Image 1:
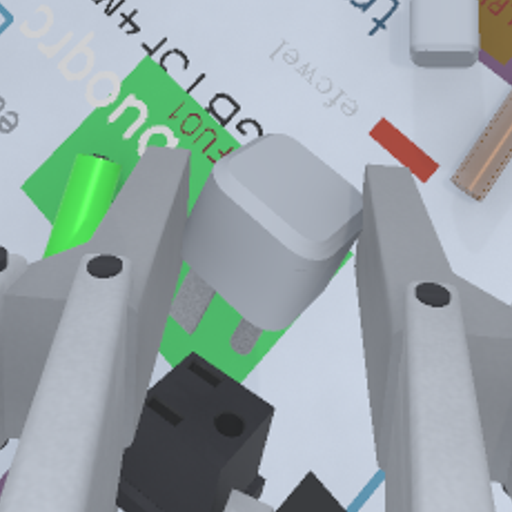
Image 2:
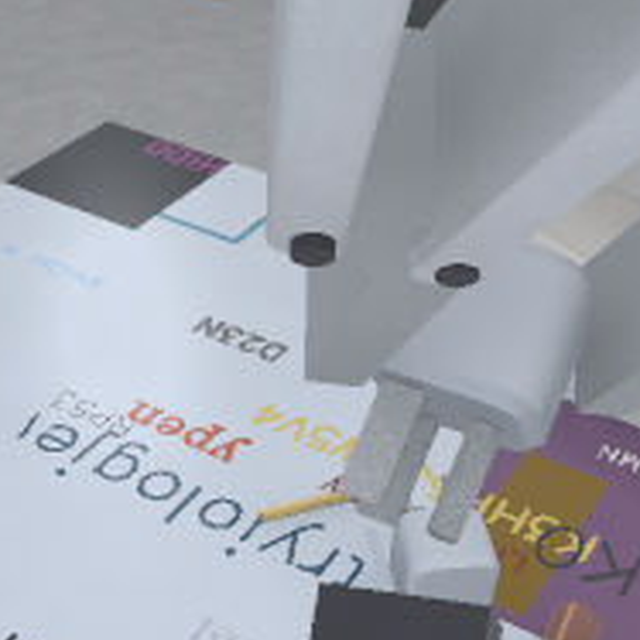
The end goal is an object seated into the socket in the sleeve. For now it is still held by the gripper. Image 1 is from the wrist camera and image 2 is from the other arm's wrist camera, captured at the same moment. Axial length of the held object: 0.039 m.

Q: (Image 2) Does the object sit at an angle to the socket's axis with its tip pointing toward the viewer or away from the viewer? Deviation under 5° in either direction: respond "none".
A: none
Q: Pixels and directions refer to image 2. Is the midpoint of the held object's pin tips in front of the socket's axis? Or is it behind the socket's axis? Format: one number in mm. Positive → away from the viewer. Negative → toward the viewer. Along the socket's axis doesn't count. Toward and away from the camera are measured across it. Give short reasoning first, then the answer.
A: Image 2: tip at [400, 523], socket at [414, 605]
Image 1: tip at [218, 324], socket at [205, 405]
Let g be the gap along the axis, d the offset away from image 2's camera, and s the offset to the right in image 2
s ≈ -3.5 mm
In image 2 it looks 10.7 mm out along the axis: 0.99 g - 0.13 d = 10.7
In image 1 it looks 14.4 mm out along the axis: 0.7 g + 0.68 d - 0.2 s = 14.4
Solving: g = 11.9 mm, d = 7.9 mm
=> 7.9
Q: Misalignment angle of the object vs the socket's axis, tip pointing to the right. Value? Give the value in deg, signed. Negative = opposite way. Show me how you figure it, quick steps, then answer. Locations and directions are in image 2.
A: Tip at [400, 523]
30 mm back along its center line: [483, 326]
If it were straight, that would be at [434, 317]
The difference has a component of 50.1 px to the right
At about 7.16 px/mm, that's 50.1 / 7.16 = 7.0 mm
Its rear end leans asin(7.0 / 30) = 13° that way, so its tip points to the left
=> -13
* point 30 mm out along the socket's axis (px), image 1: [235, 279]
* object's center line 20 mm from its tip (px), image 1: [256, 256]
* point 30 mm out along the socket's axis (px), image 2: [449, 383]
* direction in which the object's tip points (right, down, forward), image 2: [-0.39, 0.91, -0.13]
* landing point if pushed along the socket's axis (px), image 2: [386, 609]
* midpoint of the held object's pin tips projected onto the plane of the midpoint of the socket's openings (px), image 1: [207, 371]
